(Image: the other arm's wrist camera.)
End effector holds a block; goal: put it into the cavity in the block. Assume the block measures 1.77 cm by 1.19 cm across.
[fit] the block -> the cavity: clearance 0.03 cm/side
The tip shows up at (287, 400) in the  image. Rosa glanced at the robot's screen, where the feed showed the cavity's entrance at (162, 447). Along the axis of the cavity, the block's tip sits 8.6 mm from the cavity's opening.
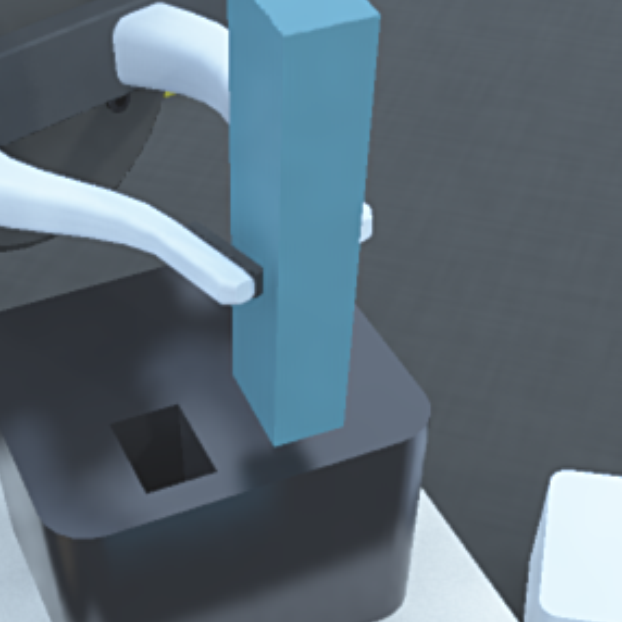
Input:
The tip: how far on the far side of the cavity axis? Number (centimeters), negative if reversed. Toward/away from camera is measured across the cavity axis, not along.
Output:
0.0
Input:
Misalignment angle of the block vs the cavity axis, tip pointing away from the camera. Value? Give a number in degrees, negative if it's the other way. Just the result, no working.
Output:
+2
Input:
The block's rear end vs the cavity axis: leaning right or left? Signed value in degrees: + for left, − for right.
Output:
-1
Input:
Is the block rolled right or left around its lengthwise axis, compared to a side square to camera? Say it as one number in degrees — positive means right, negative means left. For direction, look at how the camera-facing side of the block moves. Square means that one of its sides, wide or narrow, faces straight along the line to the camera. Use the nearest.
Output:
+24
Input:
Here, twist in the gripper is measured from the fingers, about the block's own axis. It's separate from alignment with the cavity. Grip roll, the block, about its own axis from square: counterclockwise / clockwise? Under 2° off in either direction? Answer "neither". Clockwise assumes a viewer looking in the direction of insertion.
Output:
Clockwise
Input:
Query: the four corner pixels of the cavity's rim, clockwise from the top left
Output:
(109, 424), (178, 403), (217, 472), (146, 494)
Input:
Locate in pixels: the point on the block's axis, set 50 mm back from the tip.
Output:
(297, 98)
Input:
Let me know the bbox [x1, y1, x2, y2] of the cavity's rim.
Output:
[109, 403, 217, 494]
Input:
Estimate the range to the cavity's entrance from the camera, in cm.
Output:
20.2 cm
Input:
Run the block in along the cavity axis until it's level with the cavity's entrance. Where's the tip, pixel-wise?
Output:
(287, 441)
